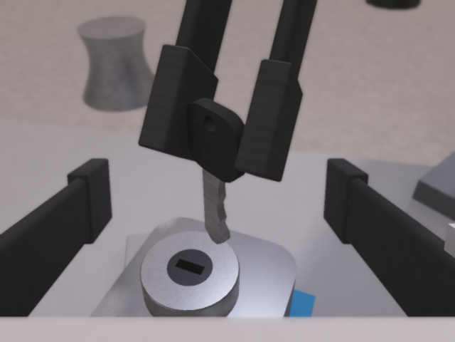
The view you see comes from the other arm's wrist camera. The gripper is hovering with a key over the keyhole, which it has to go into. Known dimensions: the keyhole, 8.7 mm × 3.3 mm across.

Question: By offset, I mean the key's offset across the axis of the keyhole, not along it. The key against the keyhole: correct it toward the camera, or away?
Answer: toward the camera
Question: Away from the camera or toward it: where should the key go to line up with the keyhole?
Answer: Toward it
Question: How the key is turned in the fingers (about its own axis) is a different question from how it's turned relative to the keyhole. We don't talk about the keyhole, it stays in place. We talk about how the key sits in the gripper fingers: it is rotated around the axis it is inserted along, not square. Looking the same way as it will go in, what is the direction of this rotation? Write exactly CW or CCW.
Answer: CW
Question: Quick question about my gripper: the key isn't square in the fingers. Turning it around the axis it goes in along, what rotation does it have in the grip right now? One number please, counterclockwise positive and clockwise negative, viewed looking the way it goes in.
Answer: -25°
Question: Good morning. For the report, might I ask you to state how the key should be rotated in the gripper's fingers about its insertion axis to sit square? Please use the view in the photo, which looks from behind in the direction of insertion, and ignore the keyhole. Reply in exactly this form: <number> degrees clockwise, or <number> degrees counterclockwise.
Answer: 25 degrees counterclockwise
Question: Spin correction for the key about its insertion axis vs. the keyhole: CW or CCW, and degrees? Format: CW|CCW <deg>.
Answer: CCW 25
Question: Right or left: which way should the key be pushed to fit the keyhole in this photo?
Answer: It should be pushed to the left.
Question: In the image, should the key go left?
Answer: Yes
